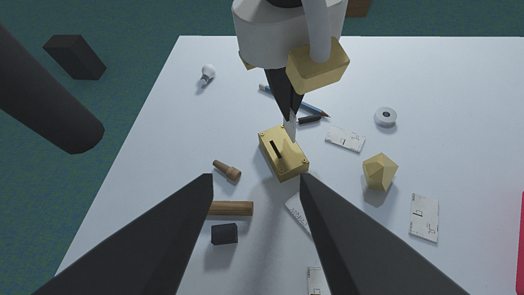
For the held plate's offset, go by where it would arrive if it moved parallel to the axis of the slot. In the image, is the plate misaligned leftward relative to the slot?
No

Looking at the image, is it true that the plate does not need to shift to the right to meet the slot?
Yes

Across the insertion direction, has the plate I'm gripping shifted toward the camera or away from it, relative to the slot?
It has shifted away from the camera.
